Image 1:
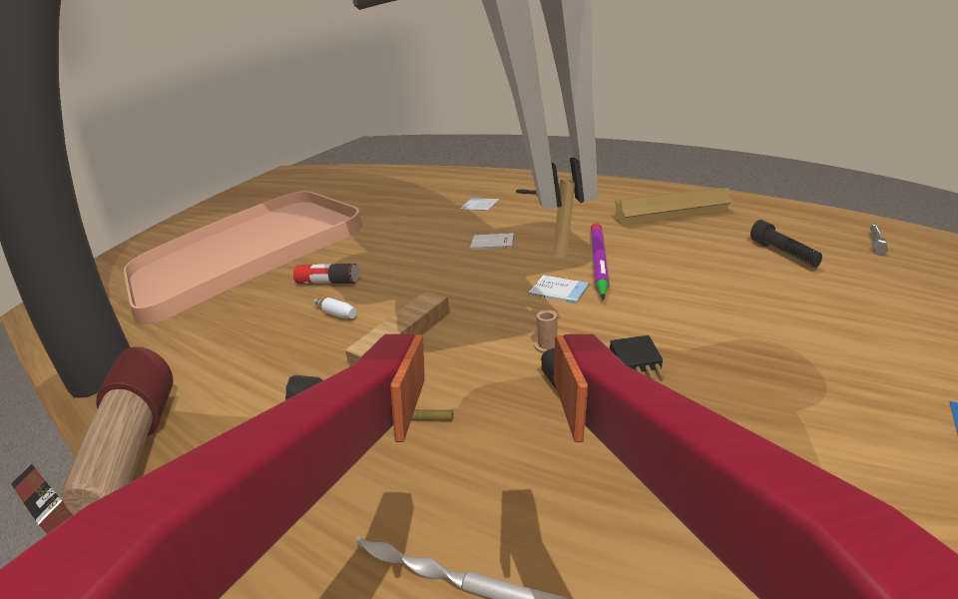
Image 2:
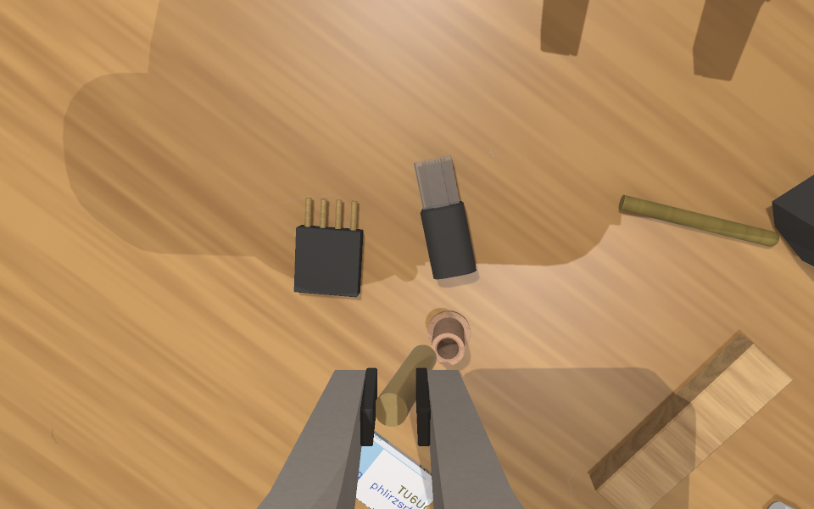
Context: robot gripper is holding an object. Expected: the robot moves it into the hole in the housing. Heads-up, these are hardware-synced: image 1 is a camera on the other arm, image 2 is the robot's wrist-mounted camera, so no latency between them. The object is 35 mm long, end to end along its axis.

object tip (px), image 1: (560, 254)
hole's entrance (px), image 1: (546, 315)
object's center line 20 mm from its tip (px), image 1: (564, 214)
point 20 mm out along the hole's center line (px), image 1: (545, 280)
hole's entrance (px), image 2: (447, 349)
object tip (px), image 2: (423, 357)
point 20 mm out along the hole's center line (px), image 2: (446, 372)
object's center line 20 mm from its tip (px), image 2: (406, 384)
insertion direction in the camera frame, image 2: [0.08, -0.16, 0.98]
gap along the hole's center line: 38 mm
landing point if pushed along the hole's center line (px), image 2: (430, 315)
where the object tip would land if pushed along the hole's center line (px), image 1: (562, 324)

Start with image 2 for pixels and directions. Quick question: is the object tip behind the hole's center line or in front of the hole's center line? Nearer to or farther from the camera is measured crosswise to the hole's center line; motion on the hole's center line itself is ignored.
in front

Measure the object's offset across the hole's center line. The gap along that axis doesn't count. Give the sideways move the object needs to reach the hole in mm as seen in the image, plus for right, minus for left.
+6 mm

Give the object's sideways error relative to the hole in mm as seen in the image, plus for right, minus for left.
-6 mm

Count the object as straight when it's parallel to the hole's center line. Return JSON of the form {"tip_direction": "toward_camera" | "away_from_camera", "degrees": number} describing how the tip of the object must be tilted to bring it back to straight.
{"tip_direction": "toward_camera", "degrees": 2}

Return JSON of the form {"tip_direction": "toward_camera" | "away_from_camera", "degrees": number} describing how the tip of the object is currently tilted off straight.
{"tip_direction": "away_from_camera", "degrees": 2}

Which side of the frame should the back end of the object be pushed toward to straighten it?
Right
